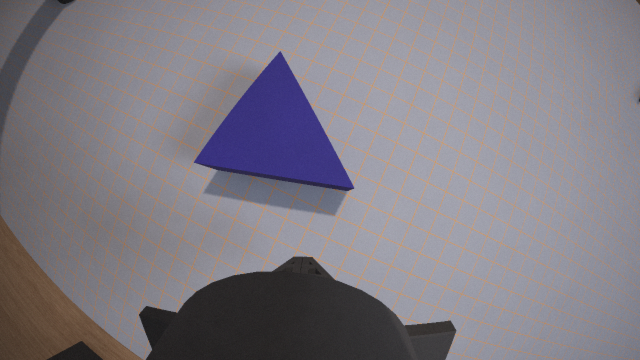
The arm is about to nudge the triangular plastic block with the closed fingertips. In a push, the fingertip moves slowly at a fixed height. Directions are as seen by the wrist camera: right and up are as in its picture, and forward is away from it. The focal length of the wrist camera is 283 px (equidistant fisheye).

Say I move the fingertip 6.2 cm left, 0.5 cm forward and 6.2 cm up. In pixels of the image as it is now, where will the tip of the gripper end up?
(182, 135)

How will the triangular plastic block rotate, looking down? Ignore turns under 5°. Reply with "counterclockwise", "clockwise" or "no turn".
clockwise

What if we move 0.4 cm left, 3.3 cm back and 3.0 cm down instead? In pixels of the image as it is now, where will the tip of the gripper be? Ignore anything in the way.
(290, 358)

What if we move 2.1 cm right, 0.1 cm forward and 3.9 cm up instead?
(348, 180)

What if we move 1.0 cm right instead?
(324, 264)
